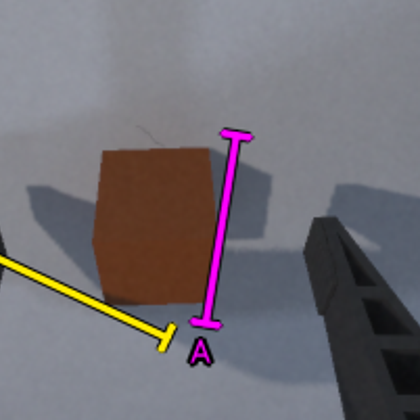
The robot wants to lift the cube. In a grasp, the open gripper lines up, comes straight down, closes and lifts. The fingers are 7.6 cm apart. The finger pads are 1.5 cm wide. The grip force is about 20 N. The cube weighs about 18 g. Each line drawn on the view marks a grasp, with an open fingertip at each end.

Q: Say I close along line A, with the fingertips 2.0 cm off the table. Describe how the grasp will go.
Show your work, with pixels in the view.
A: Open fingertips: (205, 323) and (236, 135)
Way in: clear.
The fingers overlap it by 0.7 cm from their tips.
Width at the pads: 2.7 cm
Once gripped, the pads press on it head-on.
Weight: about 18 g
Center of mass: (157, 225), 1.2 cm horizontally from the middle of where it's gripped
The pads can hold that.
Answer: It's held firmly, and lifts cleanly.
